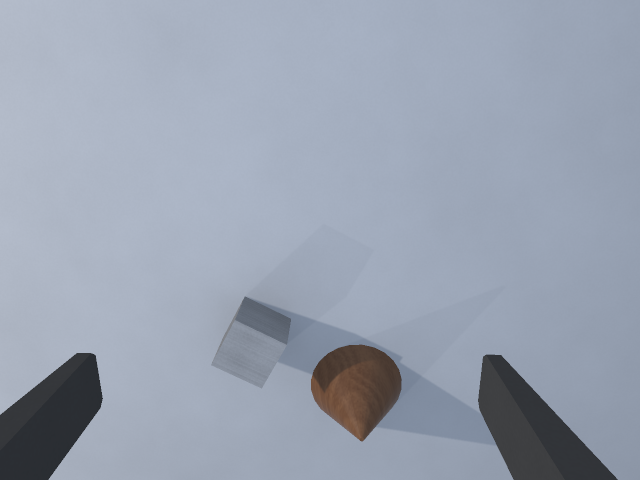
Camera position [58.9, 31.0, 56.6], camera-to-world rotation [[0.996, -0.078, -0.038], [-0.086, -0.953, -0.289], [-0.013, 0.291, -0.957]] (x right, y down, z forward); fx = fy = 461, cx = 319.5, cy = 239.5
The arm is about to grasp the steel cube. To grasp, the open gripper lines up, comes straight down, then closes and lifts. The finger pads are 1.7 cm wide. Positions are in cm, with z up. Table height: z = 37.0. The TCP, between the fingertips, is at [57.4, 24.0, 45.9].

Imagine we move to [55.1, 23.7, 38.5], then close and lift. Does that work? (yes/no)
no

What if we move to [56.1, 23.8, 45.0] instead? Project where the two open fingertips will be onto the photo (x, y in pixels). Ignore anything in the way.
[74, 364] and [425, 366]
